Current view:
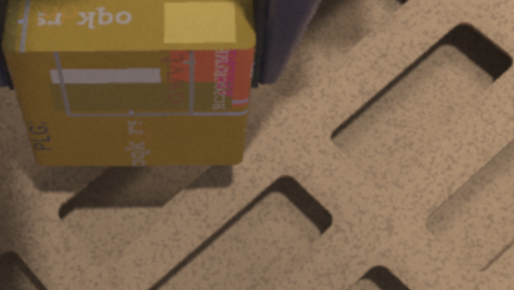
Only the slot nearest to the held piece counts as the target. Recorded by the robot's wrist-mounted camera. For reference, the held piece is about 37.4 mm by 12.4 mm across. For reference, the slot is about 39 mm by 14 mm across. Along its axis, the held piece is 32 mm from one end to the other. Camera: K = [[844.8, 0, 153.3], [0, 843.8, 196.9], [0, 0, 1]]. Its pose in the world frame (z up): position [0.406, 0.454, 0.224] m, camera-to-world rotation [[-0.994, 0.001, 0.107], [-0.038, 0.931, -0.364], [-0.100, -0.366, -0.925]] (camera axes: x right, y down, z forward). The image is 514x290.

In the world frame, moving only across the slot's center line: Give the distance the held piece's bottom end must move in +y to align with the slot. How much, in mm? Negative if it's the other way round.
+1
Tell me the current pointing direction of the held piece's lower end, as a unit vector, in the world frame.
[0.06, 0.15, -0.99]
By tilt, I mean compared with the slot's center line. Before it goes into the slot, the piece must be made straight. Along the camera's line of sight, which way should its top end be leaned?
Toward the camera
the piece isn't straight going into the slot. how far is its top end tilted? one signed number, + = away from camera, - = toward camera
+8°
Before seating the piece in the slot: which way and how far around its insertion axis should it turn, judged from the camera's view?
counterclockwise 41°
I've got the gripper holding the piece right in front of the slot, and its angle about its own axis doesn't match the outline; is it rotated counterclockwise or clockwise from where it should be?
It's rotated 41° clockwise from where it should be.
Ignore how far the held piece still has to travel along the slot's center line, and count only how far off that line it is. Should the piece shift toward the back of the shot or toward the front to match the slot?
Toward the front
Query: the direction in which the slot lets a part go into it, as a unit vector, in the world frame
[0.00, 0.00, -1.00]
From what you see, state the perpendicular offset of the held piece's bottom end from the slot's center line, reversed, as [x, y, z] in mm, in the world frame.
[-0.8, 1.1, 0.0]
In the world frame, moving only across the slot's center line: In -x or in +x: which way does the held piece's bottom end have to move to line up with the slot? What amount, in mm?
1 mm -x
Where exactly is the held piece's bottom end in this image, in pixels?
(139, 137)
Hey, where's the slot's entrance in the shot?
(151, 170)
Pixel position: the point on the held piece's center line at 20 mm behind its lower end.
(133, 67)
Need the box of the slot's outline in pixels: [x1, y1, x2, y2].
[52, 87, 248, 260]
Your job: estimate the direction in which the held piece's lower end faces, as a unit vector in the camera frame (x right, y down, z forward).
[0.03, 0.50, 0.86]
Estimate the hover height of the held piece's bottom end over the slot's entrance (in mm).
13
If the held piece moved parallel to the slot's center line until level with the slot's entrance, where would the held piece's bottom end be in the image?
(147, 166)
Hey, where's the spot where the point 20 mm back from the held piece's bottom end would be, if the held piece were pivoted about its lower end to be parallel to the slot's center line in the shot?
(125, 83)
